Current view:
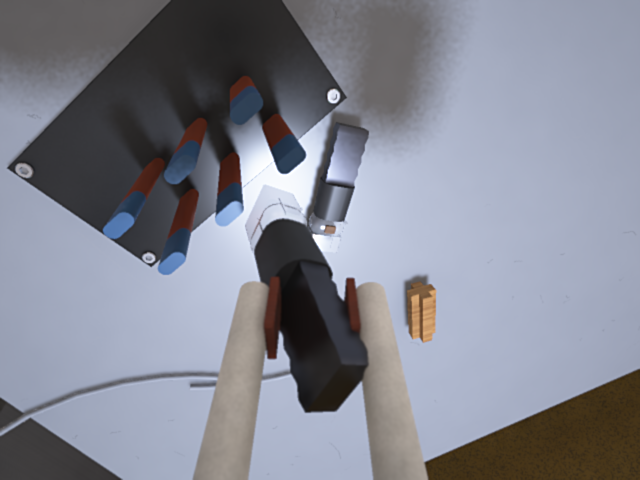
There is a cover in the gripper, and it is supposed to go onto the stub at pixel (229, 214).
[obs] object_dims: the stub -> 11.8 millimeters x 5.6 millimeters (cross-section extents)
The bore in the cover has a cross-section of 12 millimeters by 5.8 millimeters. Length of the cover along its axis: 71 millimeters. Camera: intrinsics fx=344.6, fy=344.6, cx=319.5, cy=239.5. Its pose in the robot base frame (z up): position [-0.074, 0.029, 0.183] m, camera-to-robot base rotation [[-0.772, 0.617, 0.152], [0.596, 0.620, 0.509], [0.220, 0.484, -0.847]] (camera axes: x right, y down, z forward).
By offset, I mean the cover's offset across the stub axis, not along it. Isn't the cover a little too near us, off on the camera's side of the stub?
Yes
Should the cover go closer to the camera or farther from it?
Farther
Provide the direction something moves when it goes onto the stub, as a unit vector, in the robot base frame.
[0.00, 0.00, -1.00]
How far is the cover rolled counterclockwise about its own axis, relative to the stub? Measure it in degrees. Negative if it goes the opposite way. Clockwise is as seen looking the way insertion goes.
25
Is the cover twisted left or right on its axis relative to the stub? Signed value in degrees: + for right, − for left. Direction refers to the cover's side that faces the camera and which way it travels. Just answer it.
-25
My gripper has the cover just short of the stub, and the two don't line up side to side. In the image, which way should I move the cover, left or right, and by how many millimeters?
Left, 13.9 mm
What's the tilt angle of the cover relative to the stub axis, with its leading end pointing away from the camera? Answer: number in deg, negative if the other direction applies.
-7
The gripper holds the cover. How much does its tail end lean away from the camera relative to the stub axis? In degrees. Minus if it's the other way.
7
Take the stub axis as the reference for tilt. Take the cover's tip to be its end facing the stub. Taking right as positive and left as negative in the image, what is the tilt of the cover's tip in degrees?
-5°
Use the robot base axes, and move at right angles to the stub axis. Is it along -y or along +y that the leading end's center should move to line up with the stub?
-y
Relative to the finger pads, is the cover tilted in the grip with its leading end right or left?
Left
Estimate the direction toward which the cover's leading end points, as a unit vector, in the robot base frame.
[0.00, -0.16, -0.99]
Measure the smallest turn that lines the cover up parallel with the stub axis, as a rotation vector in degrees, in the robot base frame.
[9, 0, 0]
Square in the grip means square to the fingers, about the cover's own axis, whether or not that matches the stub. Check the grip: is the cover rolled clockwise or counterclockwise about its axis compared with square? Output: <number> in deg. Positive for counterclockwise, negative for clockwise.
-28
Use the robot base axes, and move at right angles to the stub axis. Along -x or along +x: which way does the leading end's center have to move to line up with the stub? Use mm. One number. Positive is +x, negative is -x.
11.7
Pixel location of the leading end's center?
(268, 209)
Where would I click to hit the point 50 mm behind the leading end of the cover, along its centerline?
(308, 311)
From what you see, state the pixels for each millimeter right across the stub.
2.9
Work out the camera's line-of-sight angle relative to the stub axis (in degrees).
25 deg
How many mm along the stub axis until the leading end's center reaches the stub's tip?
1.5 mm
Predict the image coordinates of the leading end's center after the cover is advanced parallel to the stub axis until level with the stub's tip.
(268, 208)
